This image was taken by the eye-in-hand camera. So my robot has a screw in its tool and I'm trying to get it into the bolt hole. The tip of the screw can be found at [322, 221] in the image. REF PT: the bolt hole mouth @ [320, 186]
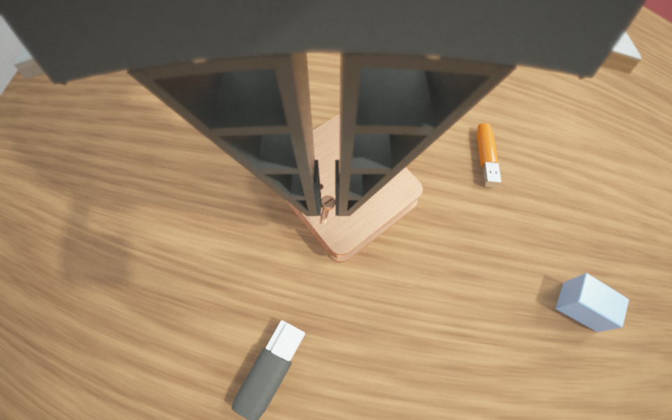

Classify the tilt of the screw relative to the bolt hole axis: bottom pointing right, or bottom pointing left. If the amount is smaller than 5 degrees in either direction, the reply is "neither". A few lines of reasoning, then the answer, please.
Bottom at [322, 221]
20 mm back along its center line: [327, 203]
If it were straight, that would be at [320, 203]
The difference has a component of 7.2 px right
At about 2.6 px/mm, that's 7.2 / 2.6 = 2.8 mm
Its rear end leans asin(2.8 / 20) = 8° that way, so its bottom points left
Answer: Left
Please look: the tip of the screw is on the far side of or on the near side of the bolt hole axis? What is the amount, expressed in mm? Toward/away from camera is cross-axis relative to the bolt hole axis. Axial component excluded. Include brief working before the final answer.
Bottom at [322, 221], bolt hole at [320, 186]
Gap along the axis ≈ 9.4 mm
Pushed straight in, it lands at [323, 228]
Its miss has a component of 42.4 px to the near side
Scale that way ≈ 1.95 px/mm
Offset = 42.4 / 1.95 = 21.7 mm
Answer: Near side, 21.7 mm
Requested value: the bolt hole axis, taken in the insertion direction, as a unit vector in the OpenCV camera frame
[0.00, 0.39, 0.92]
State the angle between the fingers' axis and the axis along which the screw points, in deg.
8 degrees
